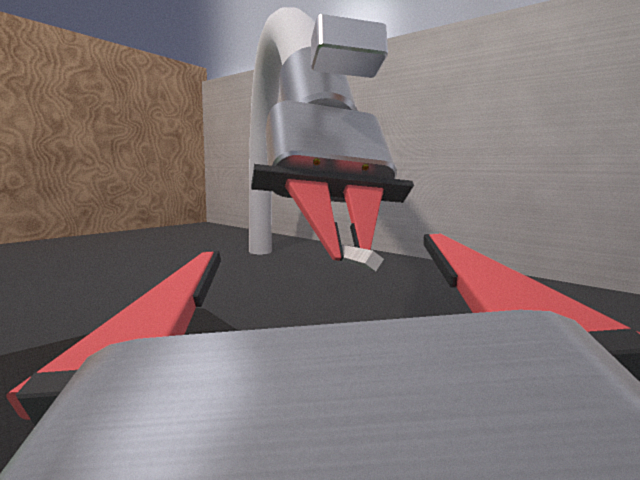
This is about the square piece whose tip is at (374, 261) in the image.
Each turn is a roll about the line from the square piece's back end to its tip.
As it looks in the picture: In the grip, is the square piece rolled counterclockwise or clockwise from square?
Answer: clockwise

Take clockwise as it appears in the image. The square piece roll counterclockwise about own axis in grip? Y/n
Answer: no

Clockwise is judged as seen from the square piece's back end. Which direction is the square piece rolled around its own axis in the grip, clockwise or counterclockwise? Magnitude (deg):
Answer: counterclockwise, 32°

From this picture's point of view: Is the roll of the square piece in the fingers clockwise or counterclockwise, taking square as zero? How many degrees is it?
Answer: clockwise, 32°
